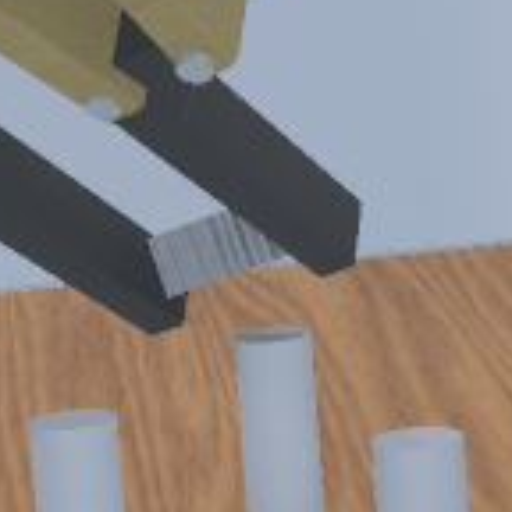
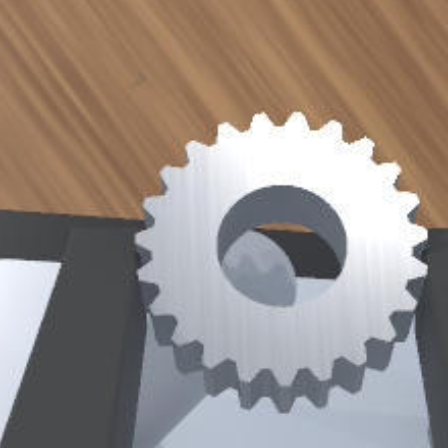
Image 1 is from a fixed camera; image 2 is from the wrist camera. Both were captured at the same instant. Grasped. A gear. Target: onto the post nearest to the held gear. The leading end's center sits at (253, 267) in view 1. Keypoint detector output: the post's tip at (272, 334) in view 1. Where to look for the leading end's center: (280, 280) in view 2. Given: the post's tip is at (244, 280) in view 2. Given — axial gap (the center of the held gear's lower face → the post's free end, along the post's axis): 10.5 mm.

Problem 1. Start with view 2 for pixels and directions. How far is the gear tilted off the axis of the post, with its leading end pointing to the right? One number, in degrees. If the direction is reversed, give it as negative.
18.0
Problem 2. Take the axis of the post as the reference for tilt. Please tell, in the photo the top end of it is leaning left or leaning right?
left
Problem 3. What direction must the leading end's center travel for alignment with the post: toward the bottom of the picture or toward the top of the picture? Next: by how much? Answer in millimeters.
up, 3.7 mm
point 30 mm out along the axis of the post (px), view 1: (255, 126)
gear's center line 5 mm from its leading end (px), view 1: (241, 234)
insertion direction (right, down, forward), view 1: [0.06, 0.98, 0.17]
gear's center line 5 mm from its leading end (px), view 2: (281, 260)
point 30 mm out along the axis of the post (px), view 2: (354, 155)
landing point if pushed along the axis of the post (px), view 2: (246, 316)
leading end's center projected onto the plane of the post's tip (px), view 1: (259, 340)
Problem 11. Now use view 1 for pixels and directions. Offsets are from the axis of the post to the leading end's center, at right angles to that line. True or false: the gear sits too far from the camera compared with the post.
False
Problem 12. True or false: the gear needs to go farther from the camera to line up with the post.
True
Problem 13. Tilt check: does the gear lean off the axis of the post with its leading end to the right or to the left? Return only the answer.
right
